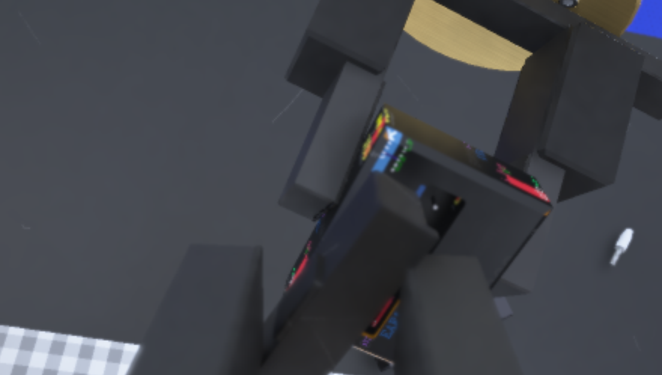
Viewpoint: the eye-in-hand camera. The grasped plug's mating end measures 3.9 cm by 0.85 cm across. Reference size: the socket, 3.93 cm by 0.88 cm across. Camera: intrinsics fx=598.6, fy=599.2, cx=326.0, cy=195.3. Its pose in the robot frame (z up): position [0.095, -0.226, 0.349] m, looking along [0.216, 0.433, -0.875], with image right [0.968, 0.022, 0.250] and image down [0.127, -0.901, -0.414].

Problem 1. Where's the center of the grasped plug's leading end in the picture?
(329, 273)
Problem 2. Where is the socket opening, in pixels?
(399, 266)
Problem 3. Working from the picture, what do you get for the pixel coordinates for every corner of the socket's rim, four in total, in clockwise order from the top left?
(428, 182), (467, 201), (373, 339), (338, 324)
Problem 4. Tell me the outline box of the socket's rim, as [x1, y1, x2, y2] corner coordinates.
[338, 182, 467, 339]
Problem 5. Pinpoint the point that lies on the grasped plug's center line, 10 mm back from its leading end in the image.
(328, 309)
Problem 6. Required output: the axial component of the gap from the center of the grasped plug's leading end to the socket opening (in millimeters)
24.1 mm
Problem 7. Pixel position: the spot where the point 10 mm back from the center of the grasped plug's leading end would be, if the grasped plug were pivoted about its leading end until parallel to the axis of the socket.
(325, 310)
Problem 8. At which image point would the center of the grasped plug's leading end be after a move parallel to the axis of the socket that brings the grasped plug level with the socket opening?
(336, 205)
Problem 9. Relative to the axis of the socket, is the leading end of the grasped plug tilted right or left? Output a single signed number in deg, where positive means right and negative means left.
-2
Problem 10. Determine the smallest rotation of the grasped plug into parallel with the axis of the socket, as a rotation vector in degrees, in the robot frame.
[2, -1, -1]
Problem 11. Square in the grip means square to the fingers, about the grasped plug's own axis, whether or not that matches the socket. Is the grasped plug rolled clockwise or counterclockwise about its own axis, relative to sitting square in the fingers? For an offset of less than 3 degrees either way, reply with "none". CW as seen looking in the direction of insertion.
clockwise
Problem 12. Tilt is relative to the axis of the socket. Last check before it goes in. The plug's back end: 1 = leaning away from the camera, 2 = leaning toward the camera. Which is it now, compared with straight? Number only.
2
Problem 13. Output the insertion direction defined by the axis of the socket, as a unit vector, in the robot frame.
[0.20, 0.79, -0.58]
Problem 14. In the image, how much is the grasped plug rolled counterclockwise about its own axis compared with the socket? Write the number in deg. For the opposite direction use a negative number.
-6
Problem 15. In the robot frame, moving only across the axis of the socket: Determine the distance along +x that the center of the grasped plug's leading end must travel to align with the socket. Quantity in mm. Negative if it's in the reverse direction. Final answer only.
+15.7
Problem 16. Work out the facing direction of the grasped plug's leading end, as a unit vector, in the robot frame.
[0.17, 0.77, -0.62]
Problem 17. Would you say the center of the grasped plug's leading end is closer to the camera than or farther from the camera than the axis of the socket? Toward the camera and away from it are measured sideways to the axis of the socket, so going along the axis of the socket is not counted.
closer
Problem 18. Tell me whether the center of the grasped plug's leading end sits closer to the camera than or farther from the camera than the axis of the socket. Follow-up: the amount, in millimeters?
closer, 14.5 mm
